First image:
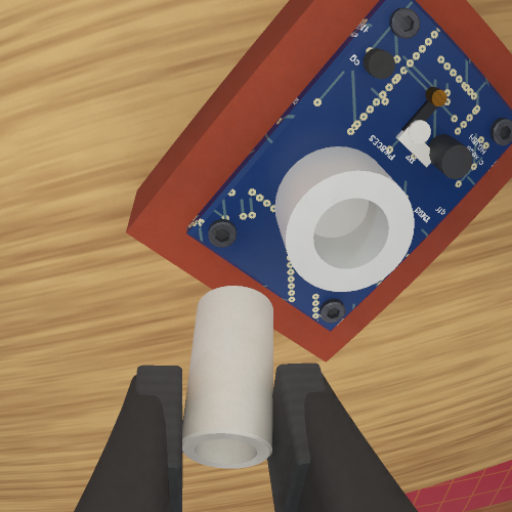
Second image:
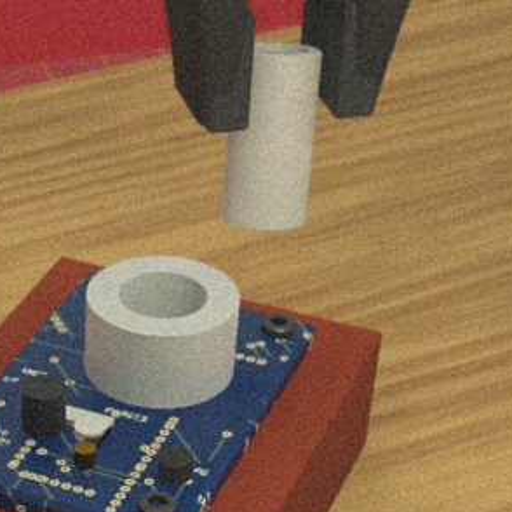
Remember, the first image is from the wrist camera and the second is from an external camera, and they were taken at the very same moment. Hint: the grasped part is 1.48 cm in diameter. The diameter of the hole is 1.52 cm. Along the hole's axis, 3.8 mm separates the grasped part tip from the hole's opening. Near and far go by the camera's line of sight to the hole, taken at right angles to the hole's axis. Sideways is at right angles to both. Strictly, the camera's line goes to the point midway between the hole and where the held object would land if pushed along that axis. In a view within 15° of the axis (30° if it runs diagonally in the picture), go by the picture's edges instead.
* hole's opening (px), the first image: [351, 234]
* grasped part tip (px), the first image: [235, 311]
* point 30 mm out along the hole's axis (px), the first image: [404, 330]
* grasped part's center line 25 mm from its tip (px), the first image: [227, 427]
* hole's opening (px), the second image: [162, 294]
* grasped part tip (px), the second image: [262, 219]
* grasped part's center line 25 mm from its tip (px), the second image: [275, 75]
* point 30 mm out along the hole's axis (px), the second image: [172, 132]
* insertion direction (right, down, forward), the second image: [0.01, 0.78, 0.63]
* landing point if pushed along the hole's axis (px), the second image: [260, 238]
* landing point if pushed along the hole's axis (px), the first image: [233, 300]
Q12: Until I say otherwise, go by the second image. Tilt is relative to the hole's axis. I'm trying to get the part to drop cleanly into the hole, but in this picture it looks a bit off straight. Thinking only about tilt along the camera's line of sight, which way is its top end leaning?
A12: Away from the camera
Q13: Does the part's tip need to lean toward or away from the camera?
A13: It needs to lean away from the camera.
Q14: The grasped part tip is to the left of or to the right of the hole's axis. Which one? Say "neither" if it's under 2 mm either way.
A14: right
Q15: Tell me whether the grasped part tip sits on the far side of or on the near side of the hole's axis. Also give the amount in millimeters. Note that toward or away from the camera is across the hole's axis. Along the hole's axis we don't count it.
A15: far side, 21 mm
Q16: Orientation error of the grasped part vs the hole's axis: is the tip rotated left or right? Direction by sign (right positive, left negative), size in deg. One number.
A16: -0.2
